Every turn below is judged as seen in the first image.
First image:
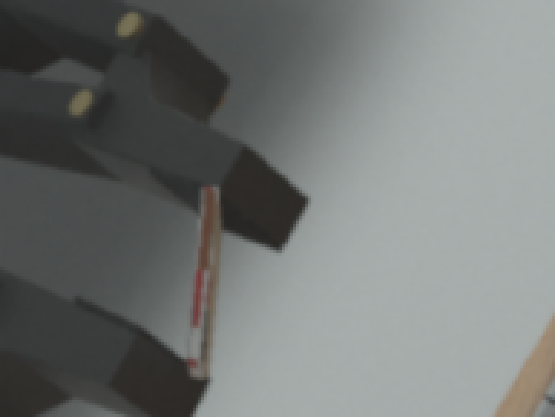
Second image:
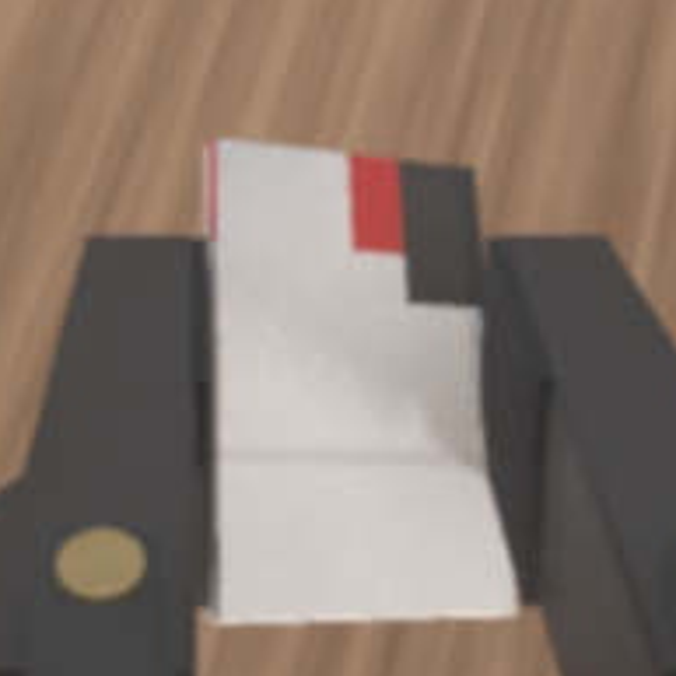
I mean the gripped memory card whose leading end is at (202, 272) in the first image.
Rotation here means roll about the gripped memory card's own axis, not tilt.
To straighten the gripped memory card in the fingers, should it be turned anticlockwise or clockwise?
Clockwise

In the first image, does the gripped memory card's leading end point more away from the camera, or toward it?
Toward

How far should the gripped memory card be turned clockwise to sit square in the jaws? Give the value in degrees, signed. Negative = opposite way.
25
